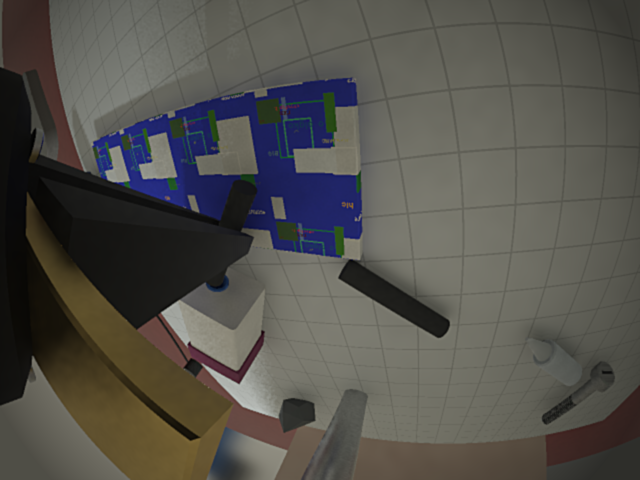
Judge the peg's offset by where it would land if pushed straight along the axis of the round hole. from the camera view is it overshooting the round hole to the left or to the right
to the left
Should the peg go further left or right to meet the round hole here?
right
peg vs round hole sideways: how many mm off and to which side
2.0 mm, left
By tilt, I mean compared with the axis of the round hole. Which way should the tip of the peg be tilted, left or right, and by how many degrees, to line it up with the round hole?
Right, 14 degrees
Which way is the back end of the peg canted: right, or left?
It's canted right.
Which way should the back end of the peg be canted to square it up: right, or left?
It should be canted left.
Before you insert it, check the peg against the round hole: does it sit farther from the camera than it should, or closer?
Closer
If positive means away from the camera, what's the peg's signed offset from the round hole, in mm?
-2.2 mm
